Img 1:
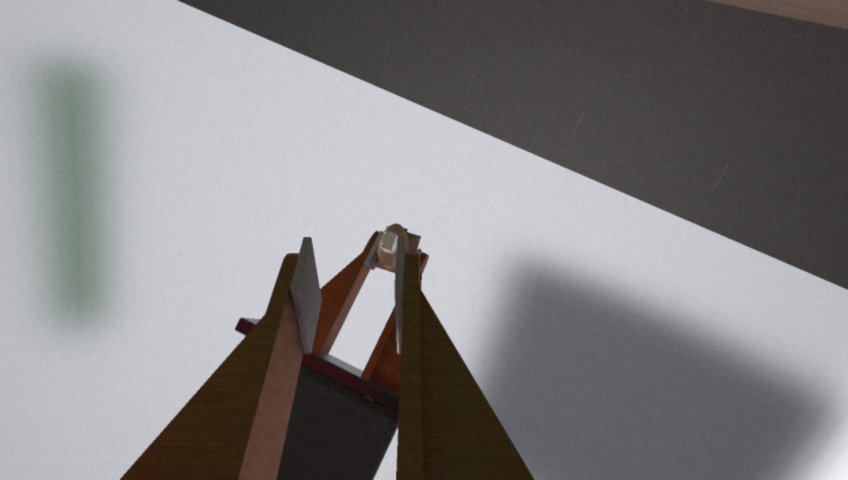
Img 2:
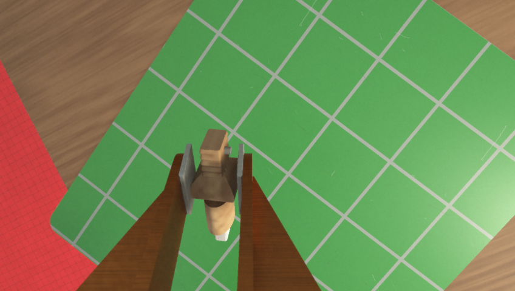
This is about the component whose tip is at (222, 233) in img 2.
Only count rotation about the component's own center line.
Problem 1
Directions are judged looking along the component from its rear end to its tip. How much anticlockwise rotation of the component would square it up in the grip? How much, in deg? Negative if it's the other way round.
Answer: 8
